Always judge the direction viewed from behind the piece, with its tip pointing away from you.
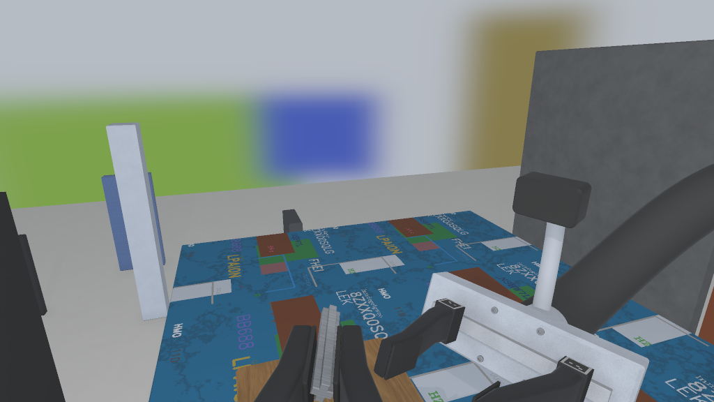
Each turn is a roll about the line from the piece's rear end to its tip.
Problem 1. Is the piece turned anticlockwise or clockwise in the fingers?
clockwise
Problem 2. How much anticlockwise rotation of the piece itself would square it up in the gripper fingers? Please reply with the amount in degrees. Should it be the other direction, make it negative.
+20
